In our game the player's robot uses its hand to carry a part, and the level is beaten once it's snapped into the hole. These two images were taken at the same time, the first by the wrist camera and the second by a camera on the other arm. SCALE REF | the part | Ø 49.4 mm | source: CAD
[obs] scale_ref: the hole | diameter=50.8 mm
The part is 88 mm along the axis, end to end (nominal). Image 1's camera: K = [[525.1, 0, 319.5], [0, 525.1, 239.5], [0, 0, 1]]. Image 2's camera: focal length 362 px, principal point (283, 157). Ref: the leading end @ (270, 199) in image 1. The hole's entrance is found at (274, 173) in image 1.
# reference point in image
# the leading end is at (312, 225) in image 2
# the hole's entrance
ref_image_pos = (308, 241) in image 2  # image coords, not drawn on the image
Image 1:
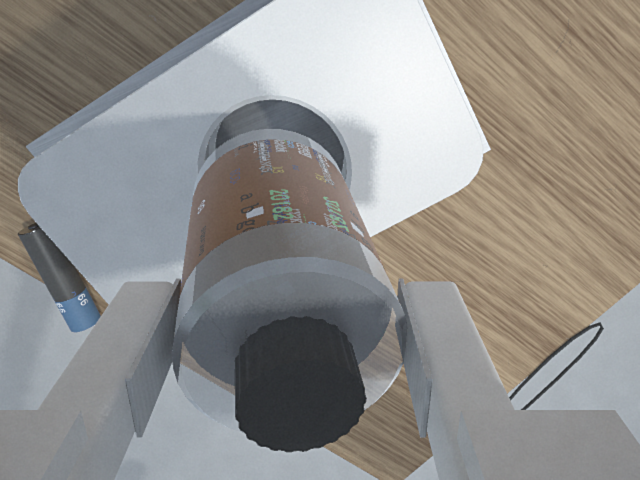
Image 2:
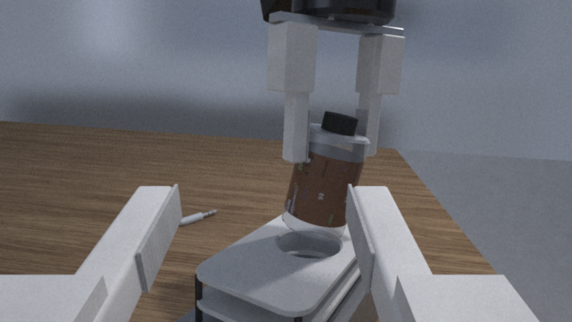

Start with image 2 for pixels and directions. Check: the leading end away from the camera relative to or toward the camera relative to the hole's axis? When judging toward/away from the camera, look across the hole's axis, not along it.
Toward
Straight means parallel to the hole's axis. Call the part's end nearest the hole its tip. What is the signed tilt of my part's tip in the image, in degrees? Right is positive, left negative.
-10°
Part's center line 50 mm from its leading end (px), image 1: (283, 288)
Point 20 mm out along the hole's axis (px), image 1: (270, 193)
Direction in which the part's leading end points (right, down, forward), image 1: [-0.15, -0.51, 0.85]
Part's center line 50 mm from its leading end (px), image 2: (328, 165)
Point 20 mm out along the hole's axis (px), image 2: (310, 218)
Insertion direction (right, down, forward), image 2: [-0.05, 0.97, 0.22]
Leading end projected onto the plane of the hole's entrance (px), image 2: (310, 243)
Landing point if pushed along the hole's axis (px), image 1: (274, 184)
